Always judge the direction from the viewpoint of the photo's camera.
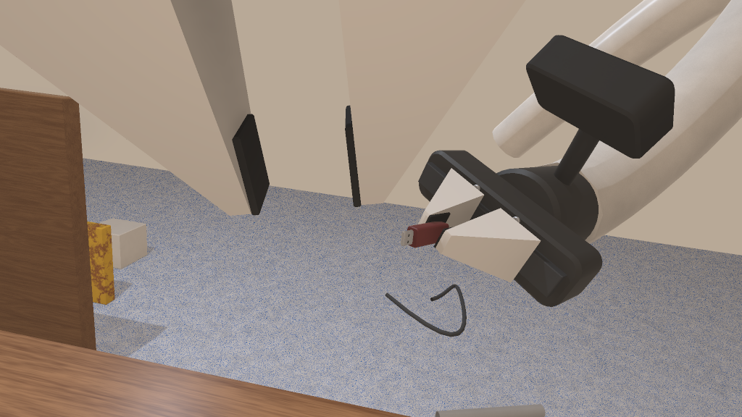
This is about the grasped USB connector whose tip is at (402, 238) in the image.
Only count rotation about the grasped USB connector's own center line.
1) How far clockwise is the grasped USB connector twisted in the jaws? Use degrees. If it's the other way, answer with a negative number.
-22.8
